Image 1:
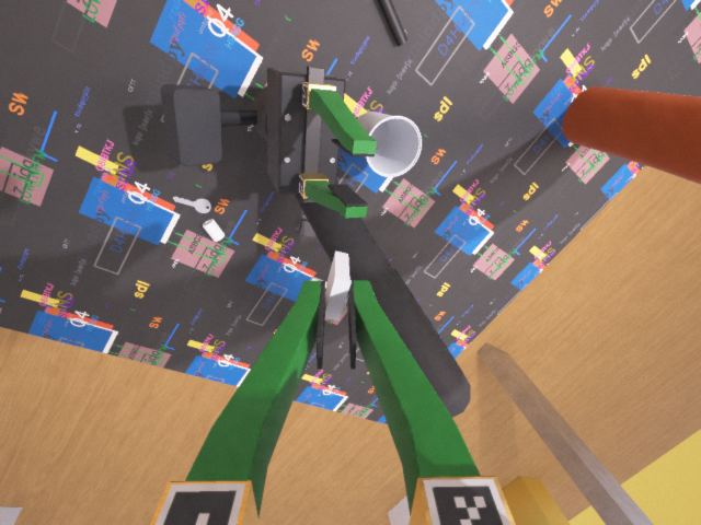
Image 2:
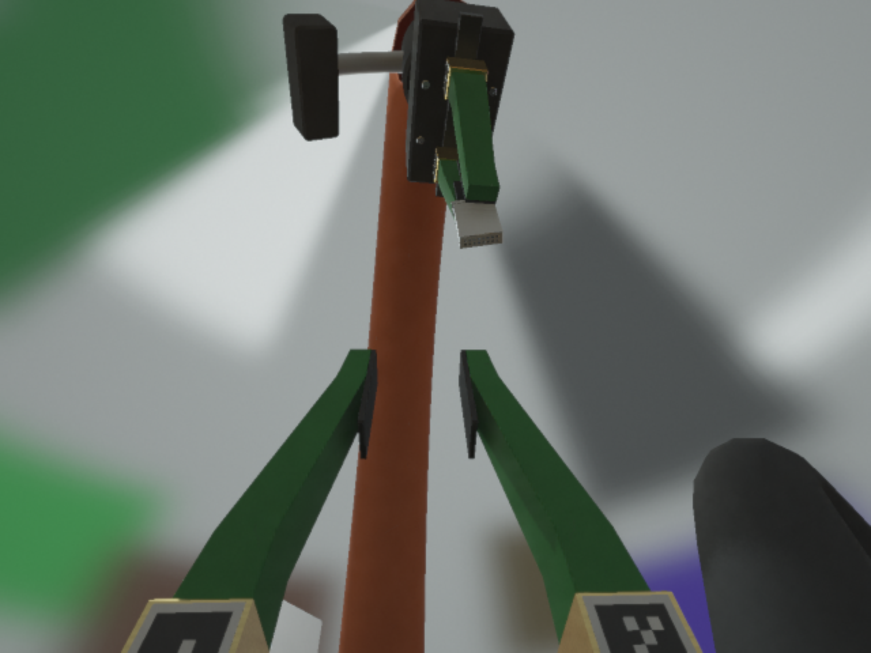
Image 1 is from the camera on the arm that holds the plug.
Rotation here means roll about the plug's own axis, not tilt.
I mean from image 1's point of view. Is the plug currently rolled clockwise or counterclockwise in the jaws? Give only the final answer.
Clockwise
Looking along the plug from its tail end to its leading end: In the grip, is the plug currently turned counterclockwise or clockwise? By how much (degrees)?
Clockwise, 13°
